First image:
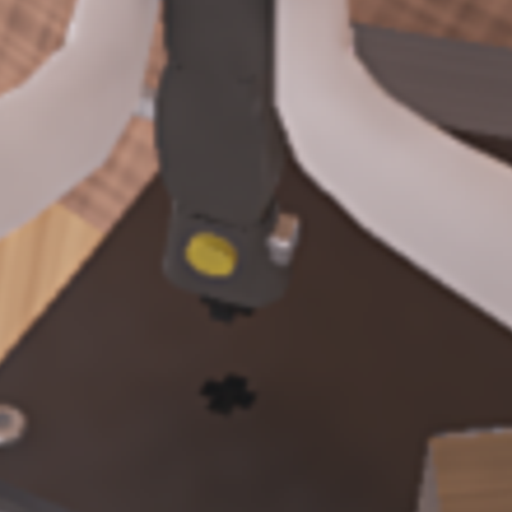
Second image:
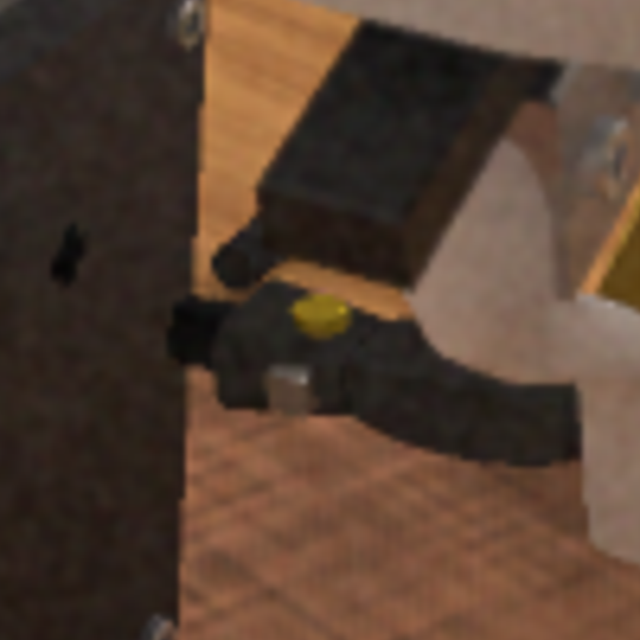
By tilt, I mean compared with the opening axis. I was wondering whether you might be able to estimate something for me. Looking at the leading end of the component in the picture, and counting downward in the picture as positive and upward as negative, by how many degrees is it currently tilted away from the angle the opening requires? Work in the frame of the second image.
+5°
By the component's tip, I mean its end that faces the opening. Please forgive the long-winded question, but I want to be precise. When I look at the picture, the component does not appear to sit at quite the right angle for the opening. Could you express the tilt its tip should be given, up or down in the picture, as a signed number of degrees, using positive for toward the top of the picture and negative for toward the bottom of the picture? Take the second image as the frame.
+5°
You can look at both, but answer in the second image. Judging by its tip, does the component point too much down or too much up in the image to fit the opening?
down
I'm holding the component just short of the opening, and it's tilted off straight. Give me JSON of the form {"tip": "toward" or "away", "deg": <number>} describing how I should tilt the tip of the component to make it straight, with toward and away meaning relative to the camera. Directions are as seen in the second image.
{"tip": "toward", "deg": 7}
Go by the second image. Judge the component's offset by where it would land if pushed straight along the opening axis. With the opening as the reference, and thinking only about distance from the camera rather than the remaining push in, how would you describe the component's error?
Further from the camera than the target
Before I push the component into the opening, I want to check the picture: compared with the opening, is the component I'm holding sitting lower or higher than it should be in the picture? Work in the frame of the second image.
lower
